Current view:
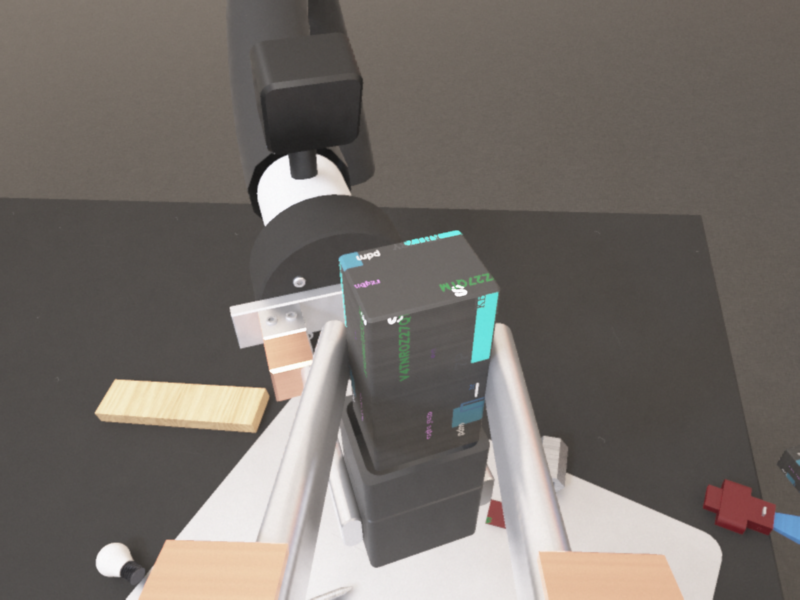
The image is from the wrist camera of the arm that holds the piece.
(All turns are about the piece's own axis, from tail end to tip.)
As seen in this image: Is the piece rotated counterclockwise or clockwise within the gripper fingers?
counterclockwise

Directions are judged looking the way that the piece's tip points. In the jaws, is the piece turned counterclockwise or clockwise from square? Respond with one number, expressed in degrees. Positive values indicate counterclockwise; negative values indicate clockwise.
+21

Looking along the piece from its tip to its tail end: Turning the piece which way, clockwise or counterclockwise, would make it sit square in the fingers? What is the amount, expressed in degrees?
counterclockwise, 21°
